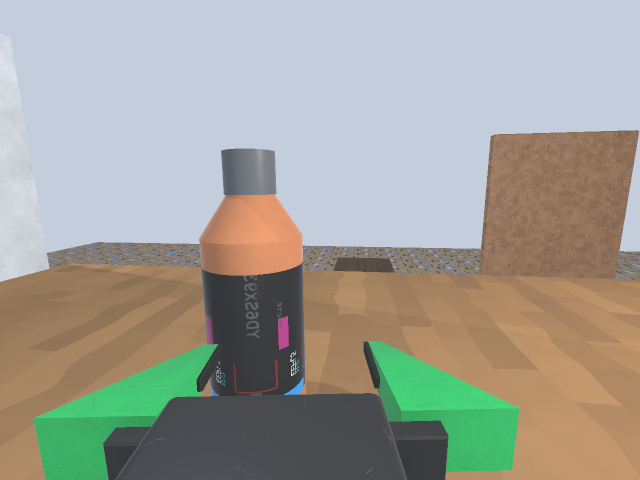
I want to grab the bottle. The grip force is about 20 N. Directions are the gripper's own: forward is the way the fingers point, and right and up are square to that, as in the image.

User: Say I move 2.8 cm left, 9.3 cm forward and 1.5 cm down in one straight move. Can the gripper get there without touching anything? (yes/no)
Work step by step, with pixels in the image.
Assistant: Path of the gripper's tip: (293, 347) to (264, 300)
Height above the table: 6.3 cm to 4.8 cm
After 2.2 cm, a finger hits the bottle at (222, 329).
Answer: no

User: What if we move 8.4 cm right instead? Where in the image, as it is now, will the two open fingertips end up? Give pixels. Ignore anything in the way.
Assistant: (414, 345) and (552, 342)

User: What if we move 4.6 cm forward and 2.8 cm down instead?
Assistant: (249, 351) and (350, 349)

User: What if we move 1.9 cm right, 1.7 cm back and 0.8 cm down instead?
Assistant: (261, 390) and (419, 387)

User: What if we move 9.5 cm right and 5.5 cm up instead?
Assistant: (449, 220) and (597, 218)

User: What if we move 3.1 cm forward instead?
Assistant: (240, 318) and (354, 316)

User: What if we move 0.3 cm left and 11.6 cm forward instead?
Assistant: (261, 273) and (336, 272)

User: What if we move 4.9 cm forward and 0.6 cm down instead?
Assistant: (248, 313) and (350, 312)
